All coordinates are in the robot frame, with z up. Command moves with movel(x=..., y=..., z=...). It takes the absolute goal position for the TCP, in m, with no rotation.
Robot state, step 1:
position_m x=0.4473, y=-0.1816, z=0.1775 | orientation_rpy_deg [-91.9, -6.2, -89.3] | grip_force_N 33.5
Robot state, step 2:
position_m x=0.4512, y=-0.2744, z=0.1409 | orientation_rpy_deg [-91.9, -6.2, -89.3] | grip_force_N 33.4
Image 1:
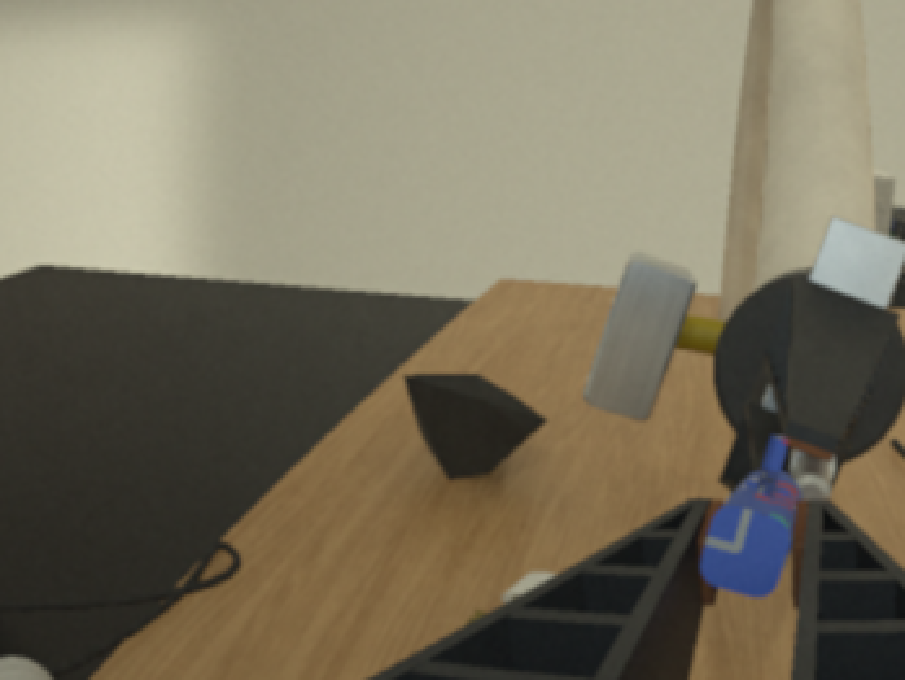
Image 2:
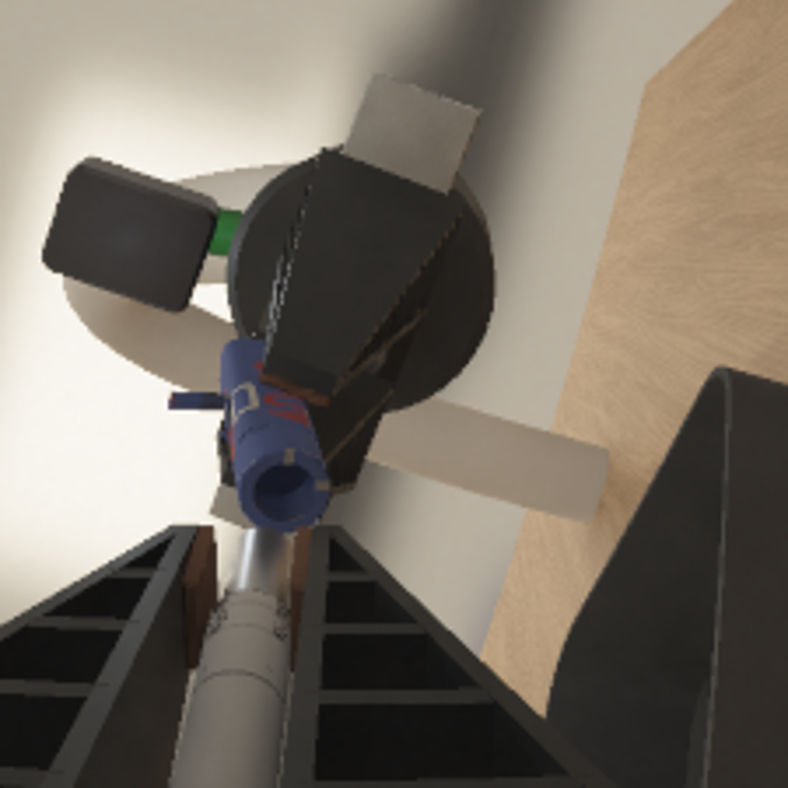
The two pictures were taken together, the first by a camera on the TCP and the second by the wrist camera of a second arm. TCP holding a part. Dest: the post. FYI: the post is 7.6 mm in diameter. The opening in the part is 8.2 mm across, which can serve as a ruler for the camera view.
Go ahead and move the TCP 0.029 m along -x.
movel(x=0.4222, y=-0.2744, z=0.1409)

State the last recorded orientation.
[-91.9, -6.2, -89.3]

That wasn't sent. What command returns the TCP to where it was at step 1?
movel(x=0.4473, y=-0.1816, z=0.1775)
